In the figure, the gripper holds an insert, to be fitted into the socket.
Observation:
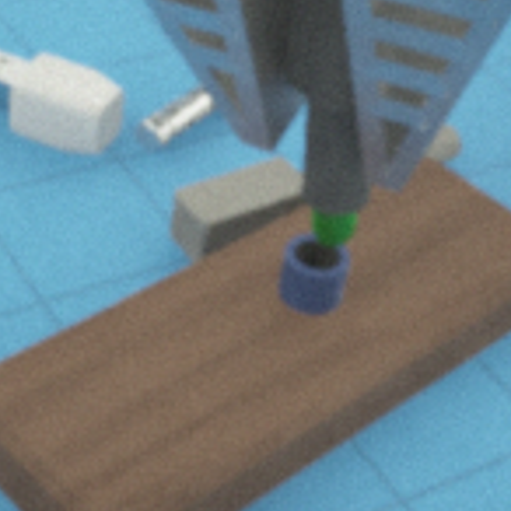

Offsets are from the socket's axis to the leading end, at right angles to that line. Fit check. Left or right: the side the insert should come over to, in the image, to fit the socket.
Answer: Left
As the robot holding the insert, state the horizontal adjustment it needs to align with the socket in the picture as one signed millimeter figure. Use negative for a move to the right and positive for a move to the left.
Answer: +2 mm
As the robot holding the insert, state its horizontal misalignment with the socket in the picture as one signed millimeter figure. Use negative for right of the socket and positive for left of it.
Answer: -2 mm
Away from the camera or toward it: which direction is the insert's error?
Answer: Toward the camera.
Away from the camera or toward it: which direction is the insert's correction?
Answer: Away from the camera.
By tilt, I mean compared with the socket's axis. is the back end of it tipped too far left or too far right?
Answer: left
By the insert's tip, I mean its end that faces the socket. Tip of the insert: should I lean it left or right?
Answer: Left.
